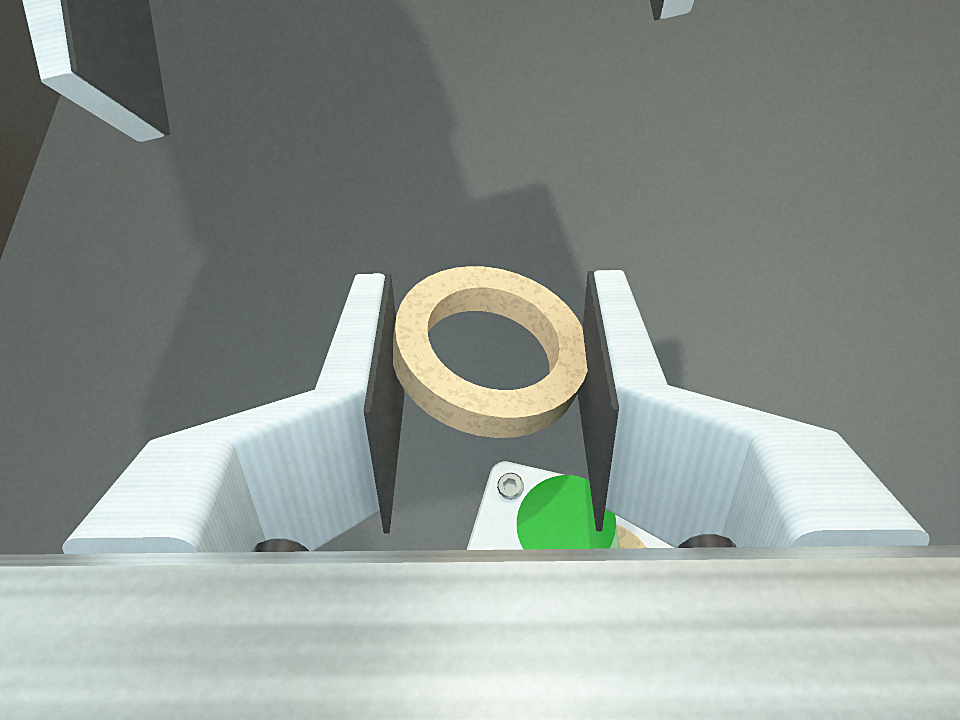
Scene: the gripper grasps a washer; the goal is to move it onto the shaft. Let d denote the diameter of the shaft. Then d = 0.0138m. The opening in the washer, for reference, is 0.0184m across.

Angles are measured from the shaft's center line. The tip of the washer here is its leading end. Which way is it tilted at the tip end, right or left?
left

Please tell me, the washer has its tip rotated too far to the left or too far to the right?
Too far to the left.

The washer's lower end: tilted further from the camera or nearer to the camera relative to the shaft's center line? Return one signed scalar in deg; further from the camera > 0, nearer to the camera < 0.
-5

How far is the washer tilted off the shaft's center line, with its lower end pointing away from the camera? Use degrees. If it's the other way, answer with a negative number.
-5

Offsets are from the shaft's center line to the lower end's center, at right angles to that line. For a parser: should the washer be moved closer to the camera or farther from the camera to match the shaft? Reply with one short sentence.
It should be moved closer to the camera.

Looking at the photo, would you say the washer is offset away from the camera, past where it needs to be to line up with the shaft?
Yes
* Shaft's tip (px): (565, 522)
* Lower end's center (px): (486, 358)
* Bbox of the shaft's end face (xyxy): [516, 475, 615, 572]
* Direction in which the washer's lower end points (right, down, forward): [-0.20, 0.63, 0.75]
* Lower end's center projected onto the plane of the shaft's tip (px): (499, 390)
